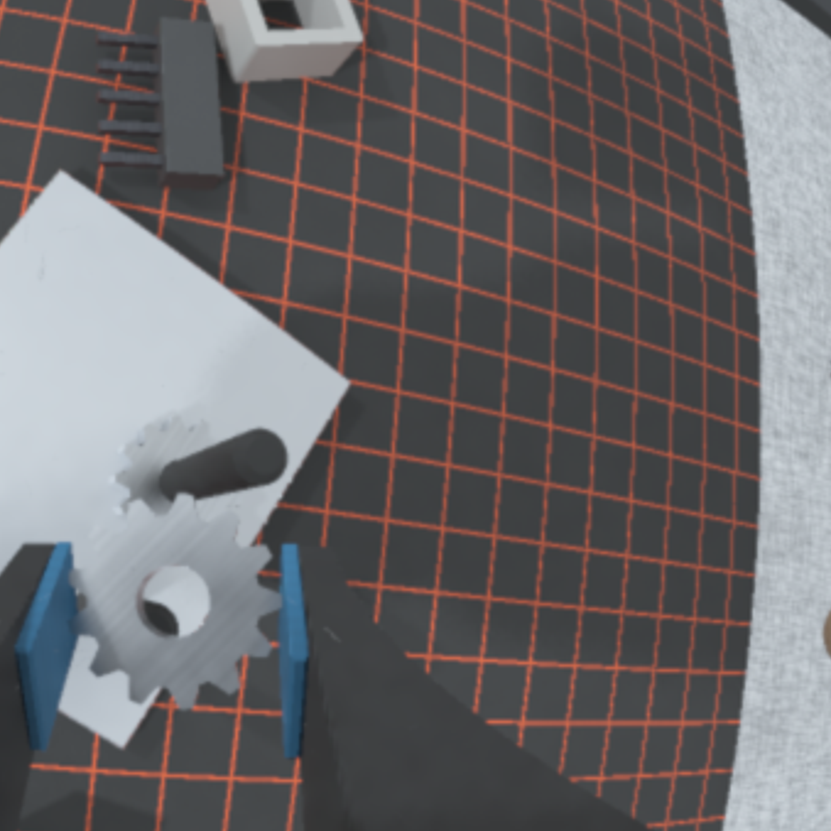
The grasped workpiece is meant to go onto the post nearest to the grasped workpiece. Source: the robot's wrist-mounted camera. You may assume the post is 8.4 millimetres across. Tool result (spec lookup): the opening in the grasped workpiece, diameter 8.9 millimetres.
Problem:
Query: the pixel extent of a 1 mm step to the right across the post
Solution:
7.1
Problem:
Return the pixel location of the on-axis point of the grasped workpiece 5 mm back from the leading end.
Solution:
(174, 601)
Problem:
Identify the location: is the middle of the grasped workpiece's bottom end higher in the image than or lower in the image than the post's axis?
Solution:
Higher
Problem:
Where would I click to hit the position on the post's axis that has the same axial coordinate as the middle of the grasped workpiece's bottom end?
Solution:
(166, 638)
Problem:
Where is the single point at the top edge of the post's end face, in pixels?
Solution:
(152, 613)
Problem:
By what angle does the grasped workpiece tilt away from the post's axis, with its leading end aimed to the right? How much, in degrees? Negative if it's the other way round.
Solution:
18
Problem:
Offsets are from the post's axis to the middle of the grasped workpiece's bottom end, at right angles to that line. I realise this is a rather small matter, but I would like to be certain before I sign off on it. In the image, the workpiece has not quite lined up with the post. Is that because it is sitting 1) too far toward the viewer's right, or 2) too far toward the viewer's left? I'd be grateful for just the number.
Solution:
1
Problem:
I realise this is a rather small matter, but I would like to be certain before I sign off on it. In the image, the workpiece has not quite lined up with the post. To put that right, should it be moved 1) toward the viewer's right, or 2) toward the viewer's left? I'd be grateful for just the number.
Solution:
2
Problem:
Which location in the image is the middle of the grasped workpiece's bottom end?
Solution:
(177, 601)
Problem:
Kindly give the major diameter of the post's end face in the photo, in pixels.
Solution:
39 px
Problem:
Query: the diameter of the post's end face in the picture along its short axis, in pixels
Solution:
38 px
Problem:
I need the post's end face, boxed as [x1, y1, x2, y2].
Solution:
[133, 613, 171, 651]
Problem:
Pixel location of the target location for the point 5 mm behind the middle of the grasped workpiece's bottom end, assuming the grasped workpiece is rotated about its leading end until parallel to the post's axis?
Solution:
(187, 603)
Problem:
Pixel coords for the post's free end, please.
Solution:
(152, 632)
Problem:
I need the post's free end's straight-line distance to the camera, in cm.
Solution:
12.0 cm
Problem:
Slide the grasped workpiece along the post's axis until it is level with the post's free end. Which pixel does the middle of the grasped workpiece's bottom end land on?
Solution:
(162, 598)
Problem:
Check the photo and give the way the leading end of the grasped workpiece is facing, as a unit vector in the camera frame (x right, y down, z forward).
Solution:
[0.03, 0.09, 1.00]
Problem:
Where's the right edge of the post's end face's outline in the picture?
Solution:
(171, 632)
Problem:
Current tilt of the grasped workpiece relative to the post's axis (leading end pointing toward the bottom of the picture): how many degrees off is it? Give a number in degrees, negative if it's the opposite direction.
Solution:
3
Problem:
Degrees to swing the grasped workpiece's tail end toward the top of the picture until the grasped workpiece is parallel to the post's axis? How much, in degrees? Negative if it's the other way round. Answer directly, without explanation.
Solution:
-3
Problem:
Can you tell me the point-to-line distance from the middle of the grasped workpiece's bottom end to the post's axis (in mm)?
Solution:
4.9 mm
